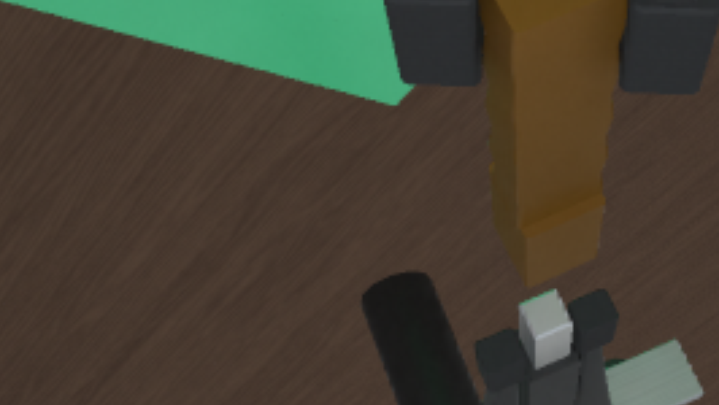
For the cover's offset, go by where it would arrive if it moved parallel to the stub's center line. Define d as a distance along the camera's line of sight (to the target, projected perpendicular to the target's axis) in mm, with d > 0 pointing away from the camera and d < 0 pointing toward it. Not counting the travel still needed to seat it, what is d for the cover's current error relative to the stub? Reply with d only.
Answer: -3.0
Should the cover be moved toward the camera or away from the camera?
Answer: away from the camera
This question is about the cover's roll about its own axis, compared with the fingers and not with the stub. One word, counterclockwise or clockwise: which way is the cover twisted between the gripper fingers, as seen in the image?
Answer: counterclockwise
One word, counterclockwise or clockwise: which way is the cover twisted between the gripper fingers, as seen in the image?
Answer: counterclockwise
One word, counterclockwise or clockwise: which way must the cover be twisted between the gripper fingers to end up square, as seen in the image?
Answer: clockwise
